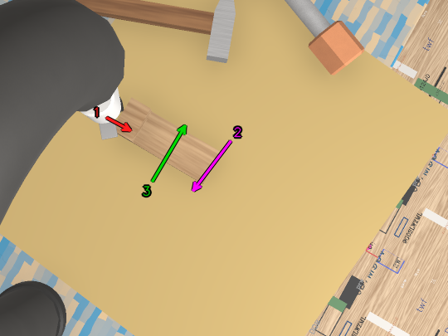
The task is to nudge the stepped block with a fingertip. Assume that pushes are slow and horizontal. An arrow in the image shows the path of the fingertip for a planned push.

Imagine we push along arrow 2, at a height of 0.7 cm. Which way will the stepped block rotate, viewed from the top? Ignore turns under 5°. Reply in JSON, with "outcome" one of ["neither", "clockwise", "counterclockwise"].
{"outcome": "clockwise"}
